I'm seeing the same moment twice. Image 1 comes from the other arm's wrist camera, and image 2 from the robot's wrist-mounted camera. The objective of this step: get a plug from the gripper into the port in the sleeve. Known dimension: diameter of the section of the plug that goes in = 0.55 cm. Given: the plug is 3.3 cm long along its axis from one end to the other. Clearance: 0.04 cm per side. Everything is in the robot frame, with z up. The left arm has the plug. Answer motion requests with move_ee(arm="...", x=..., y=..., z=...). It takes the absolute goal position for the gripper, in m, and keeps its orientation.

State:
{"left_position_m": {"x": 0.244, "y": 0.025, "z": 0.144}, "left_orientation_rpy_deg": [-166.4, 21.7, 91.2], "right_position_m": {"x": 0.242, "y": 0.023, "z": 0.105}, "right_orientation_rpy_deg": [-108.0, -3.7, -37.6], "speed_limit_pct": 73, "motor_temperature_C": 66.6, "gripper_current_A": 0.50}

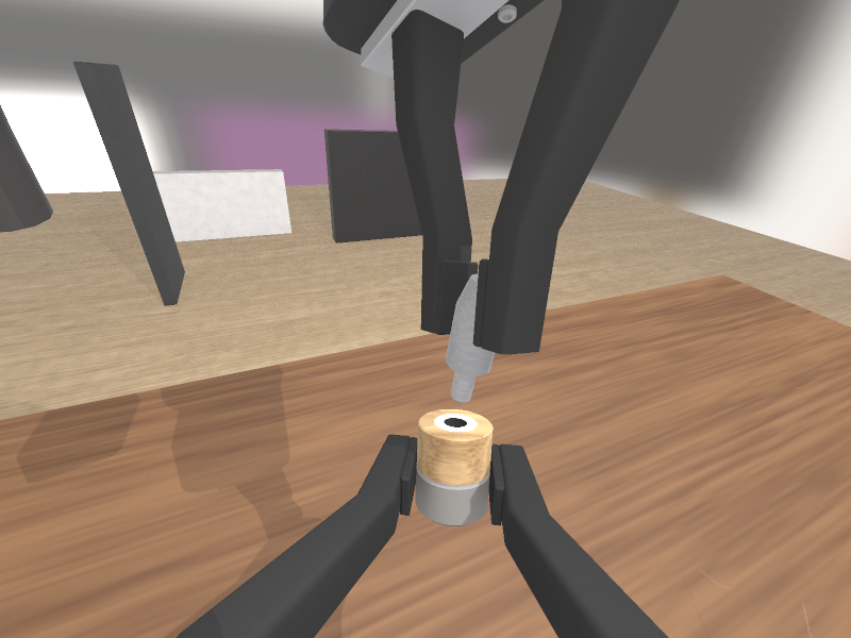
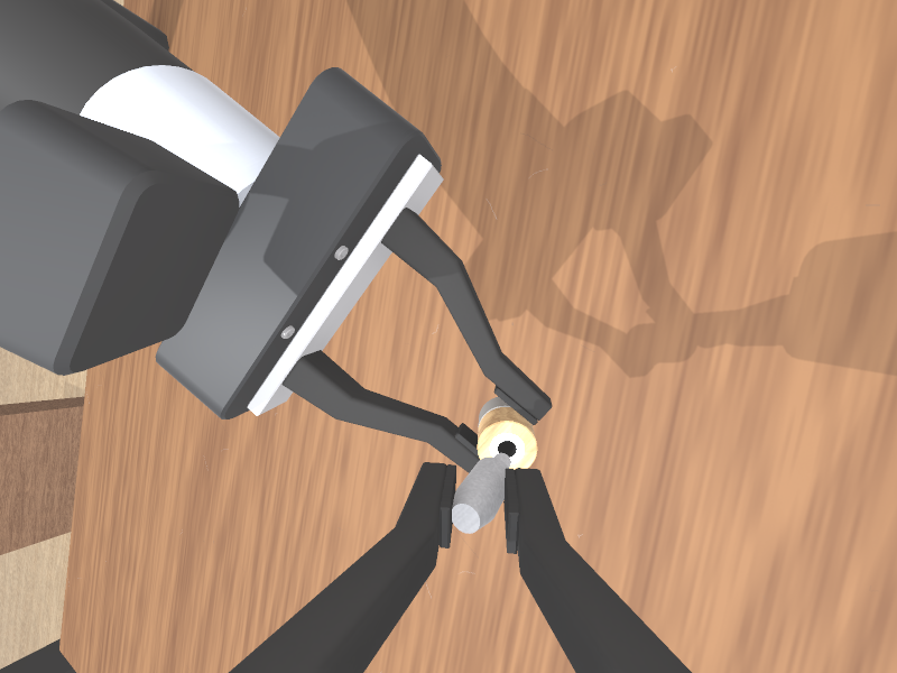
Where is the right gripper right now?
{"x": 0.242, "y": 0.023, "z": 0.105}
